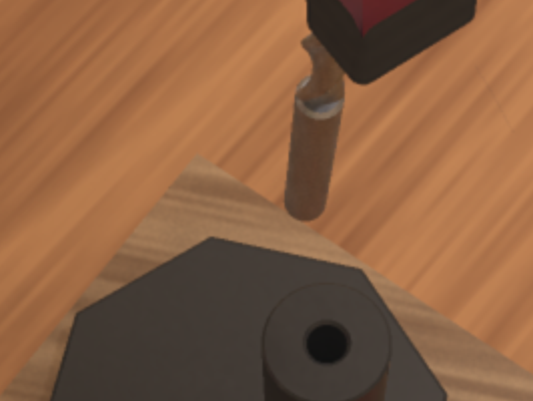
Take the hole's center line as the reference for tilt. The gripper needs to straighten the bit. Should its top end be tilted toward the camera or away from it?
away

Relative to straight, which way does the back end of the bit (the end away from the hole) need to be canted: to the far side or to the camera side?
Far side

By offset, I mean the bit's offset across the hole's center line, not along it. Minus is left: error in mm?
-3.0 mm

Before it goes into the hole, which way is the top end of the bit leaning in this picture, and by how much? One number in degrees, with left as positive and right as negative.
-2°

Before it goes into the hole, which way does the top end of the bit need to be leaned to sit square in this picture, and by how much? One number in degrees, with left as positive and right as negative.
2°

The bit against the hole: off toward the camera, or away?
away

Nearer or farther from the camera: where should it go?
nearer

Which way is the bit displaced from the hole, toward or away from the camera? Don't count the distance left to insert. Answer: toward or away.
away
